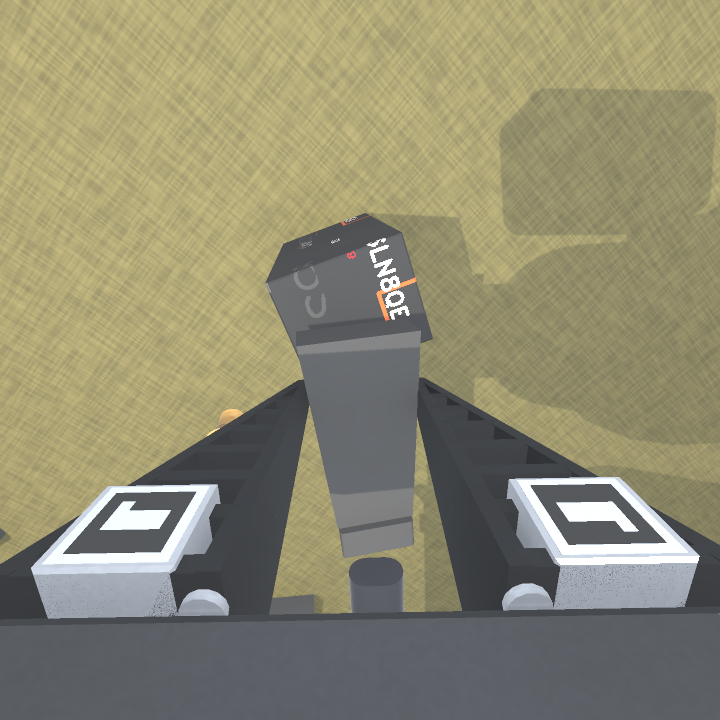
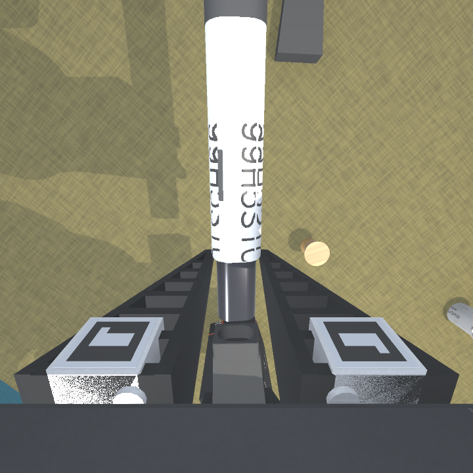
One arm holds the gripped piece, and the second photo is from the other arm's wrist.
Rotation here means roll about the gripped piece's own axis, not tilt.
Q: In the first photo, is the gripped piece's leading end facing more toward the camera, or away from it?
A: away
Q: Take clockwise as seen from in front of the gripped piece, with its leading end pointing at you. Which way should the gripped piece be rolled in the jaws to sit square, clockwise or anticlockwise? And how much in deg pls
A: anticlockwise, 8.5°
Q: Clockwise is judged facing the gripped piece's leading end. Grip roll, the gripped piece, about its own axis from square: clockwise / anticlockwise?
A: clockwise
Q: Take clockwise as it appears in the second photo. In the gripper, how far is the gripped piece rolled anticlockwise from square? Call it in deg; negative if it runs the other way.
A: -8.5
